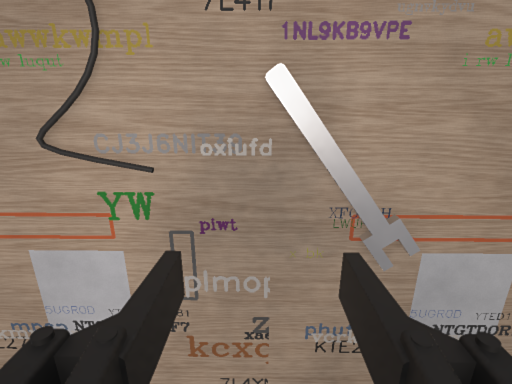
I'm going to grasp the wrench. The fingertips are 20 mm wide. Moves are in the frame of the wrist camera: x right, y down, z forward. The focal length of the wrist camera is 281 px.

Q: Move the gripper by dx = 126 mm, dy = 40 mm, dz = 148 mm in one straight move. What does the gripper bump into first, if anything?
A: The table
